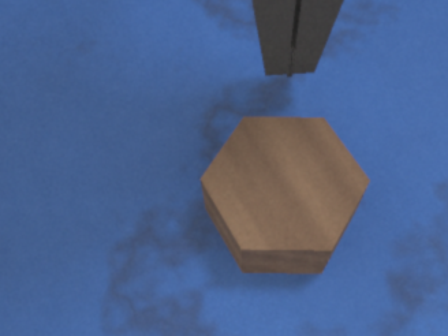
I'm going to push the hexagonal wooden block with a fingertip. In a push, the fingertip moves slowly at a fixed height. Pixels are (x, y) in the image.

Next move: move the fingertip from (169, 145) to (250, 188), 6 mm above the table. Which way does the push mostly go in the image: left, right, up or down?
right

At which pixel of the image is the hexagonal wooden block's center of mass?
(282, 195)

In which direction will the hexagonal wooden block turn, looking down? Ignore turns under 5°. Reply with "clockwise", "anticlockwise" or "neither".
neither
